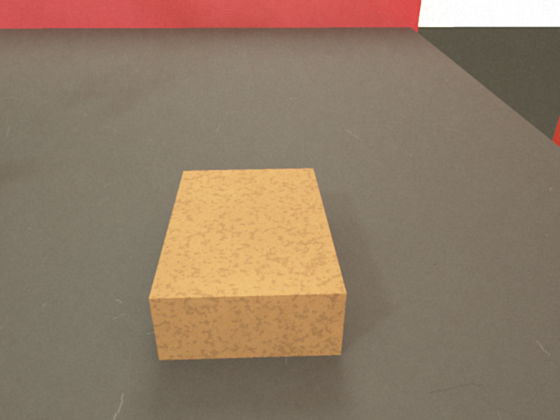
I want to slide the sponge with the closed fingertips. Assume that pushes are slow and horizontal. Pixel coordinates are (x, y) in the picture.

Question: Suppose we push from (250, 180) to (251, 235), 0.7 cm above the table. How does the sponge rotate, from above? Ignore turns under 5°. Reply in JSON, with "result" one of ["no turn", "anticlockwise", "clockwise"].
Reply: {"result": "no turn"}
